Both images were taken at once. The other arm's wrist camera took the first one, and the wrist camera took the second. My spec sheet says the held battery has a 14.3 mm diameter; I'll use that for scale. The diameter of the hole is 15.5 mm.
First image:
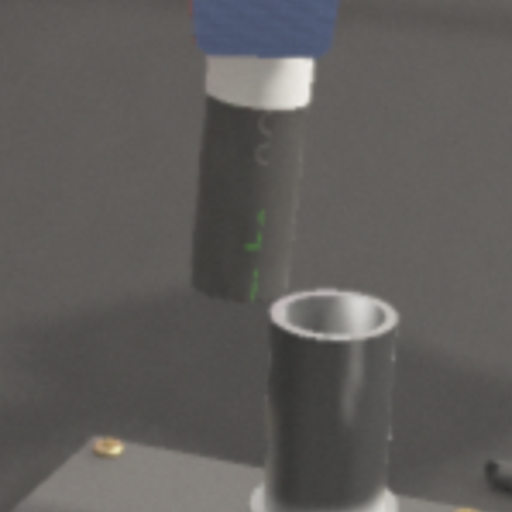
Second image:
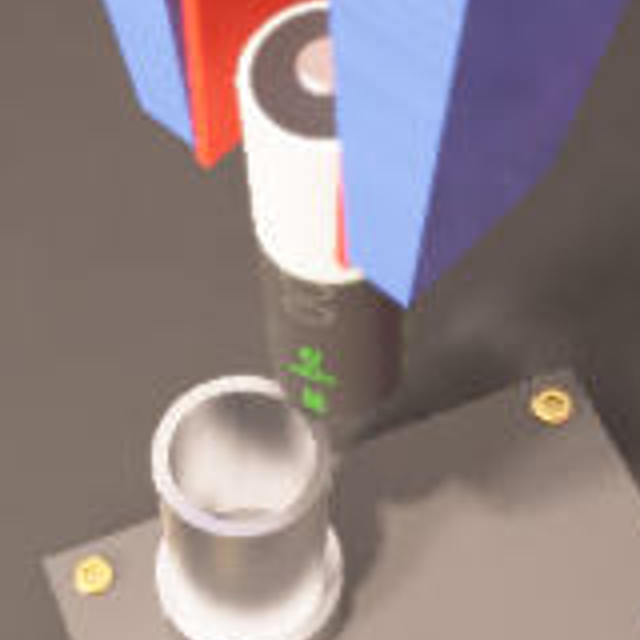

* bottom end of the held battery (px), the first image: [238, 285]
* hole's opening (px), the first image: [334, 314]
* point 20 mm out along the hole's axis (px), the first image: [340, 186]
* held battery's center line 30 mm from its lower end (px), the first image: [257, 87]
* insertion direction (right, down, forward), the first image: [-0.09, 0.92, 0.37]
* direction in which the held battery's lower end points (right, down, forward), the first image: [-0.15, 0.92, 0.35]
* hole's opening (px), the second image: [240, 454]
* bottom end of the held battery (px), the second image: [340, 355]
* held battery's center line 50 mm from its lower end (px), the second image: [329, 71]
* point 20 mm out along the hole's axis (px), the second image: [234, 362]
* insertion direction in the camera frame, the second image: [0.09, 0.45, 0.89]
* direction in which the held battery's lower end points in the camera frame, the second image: [0.13, 0.40, 0.91]
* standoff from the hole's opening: 4.0 mm
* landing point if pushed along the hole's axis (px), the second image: [339, 373]
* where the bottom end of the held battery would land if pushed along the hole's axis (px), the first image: [237, 311]
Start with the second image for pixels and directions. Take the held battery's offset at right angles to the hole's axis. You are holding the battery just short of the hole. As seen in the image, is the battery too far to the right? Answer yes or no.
Yes
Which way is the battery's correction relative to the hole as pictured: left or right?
Left
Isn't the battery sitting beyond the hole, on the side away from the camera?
Yes
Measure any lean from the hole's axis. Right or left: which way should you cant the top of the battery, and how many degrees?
Right, 2 degrees
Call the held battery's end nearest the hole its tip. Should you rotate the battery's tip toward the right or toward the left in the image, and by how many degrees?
Toward the left, 2°
